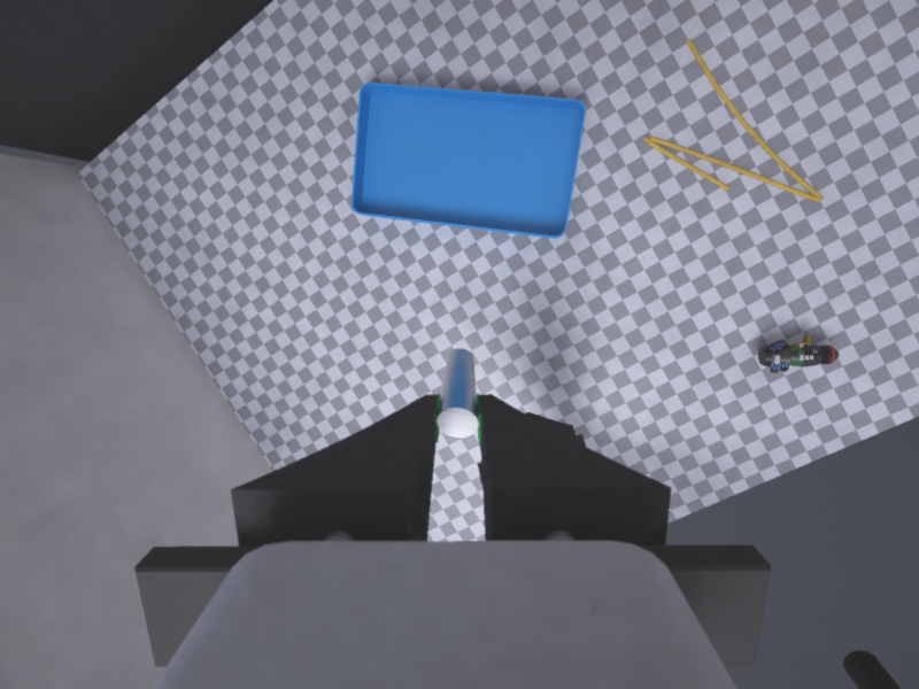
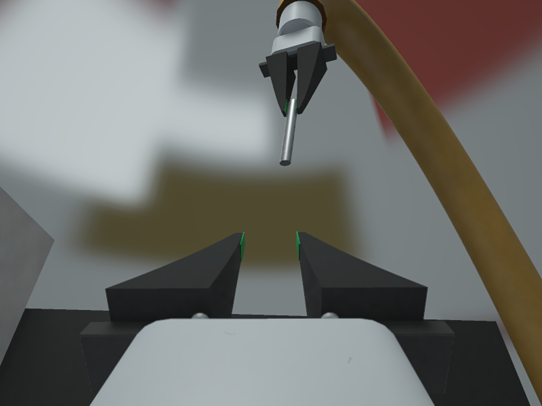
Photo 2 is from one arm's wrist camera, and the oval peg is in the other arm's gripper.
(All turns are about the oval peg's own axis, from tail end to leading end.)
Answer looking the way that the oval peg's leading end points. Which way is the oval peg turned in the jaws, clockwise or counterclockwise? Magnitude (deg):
clockwise, 9.9 degrees
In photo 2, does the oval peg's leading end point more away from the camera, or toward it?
toward
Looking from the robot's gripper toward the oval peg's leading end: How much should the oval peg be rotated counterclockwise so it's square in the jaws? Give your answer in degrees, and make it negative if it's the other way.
9.9
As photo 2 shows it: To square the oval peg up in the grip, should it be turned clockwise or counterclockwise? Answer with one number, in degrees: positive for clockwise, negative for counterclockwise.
9.9
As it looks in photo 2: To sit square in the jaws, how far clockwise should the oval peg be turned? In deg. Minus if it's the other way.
9.9
